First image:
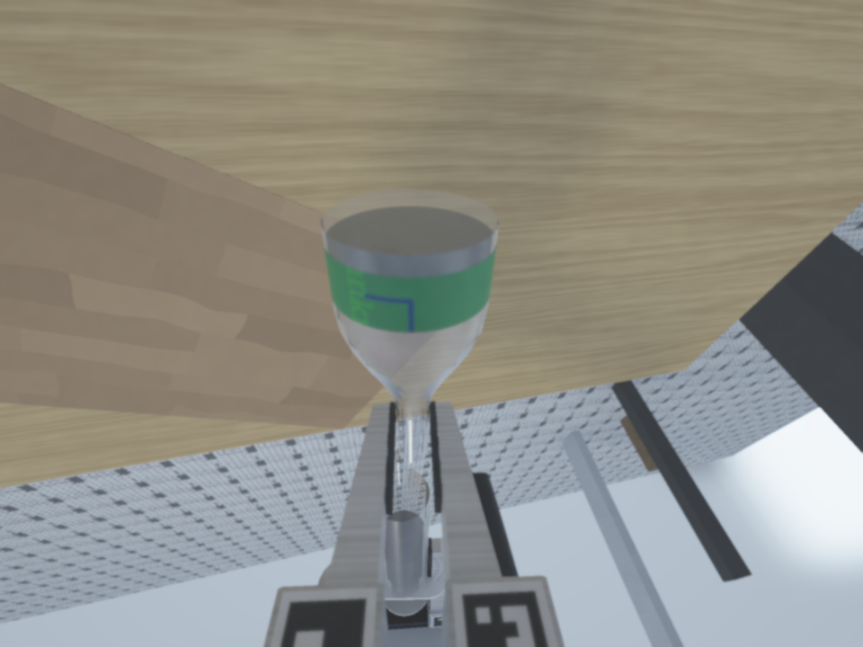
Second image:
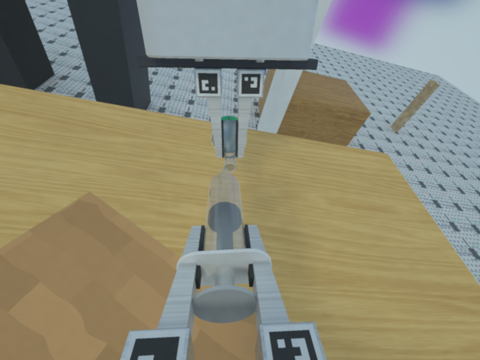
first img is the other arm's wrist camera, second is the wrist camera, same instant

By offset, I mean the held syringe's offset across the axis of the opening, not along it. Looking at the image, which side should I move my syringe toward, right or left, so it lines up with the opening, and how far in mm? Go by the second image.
Right, 4.3 mm
